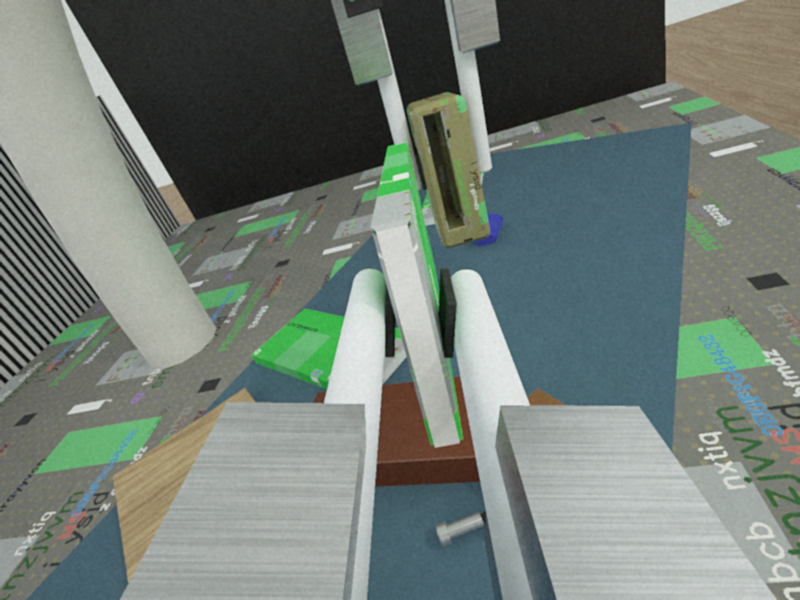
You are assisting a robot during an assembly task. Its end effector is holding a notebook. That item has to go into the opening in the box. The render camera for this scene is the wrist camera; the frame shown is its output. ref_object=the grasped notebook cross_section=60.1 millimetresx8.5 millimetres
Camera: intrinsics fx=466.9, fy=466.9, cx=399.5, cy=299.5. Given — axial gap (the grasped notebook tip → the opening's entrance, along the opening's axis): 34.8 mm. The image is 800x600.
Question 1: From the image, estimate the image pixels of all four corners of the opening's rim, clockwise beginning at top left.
x=422, y=117, x=440, y=112, x=465, y=225, x=449, y=230
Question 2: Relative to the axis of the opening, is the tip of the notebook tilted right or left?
right
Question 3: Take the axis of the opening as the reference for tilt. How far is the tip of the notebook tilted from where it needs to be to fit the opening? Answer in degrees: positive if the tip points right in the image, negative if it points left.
+3°
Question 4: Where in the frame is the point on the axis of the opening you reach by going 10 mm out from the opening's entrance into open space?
x=447, y=178
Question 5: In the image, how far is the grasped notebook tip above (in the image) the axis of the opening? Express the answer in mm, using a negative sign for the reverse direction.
-9
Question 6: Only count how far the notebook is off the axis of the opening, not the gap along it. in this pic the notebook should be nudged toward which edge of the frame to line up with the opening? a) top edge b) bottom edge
a
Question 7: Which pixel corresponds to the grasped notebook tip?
x=412, y=209
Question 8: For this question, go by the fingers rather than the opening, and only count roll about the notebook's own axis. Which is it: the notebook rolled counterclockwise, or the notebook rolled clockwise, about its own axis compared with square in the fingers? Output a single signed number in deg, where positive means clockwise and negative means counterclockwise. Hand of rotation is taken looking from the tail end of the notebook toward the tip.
-14
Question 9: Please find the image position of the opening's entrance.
x=445, y=174
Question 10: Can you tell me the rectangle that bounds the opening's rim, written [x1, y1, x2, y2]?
[422, 112, 465, 230]
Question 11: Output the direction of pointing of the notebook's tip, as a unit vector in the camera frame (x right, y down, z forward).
[0.01, -0.43, 0.90]
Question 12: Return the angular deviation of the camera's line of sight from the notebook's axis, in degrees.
15
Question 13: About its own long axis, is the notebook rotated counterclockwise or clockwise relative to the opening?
clockwise
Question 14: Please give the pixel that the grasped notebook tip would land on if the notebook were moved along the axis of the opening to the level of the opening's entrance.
x=408, y=192
